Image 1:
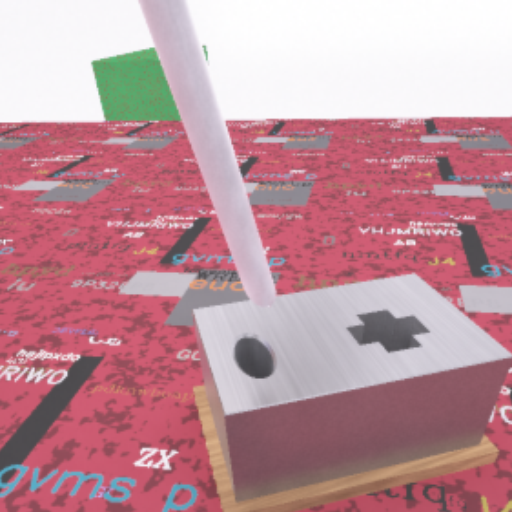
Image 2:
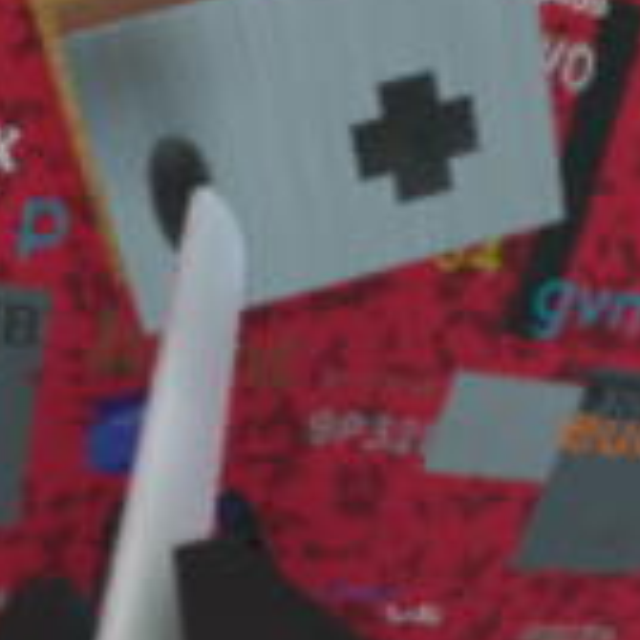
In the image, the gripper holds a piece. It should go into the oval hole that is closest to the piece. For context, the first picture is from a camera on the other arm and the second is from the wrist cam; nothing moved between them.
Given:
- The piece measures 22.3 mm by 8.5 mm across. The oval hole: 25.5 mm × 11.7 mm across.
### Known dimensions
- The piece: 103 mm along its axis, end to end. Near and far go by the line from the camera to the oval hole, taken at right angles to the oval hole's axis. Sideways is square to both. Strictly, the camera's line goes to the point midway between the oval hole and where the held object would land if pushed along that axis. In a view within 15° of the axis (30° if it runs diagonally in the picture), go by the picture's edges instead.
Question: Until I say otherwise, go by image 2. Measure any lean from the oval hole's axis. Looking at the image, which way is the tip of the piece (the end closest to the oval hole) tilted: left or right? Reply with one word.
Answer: right

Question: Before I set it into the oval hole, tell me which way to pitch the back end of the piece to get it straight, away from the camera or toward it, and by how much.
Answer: Toward the camera by 5.8°

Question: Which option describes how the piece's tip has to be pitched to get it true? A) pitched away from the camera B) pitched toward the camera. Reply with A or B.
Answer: A

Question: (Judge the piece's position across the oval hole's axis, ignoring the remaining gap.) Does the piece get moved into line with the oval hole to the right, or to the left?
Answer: left

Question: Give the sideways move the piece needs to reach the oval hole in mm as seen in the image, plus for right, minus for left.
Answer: -3.1 mm

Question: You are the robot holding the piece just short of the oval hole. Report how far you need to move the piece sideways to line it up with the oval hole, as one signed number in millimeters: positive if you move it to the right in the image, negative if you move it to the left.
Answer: -3.1 mm
